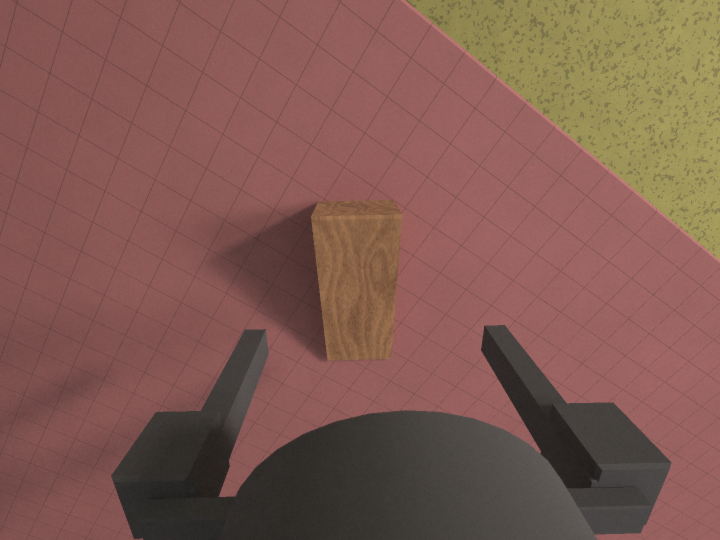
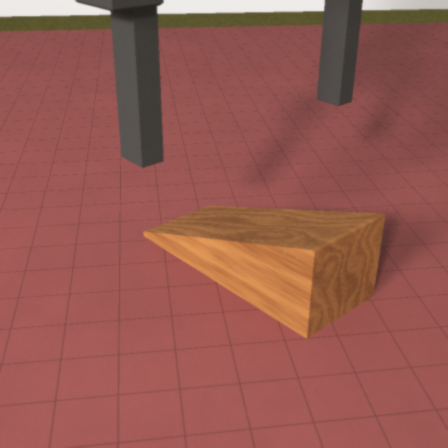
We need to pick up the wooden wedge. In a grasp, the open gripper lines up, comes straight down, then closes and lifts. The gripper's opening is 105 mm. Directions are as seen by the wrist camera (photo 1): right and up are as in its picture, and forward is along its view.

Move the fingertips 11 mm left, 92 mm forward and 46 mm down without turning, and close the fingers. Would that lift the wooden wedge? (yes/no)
no
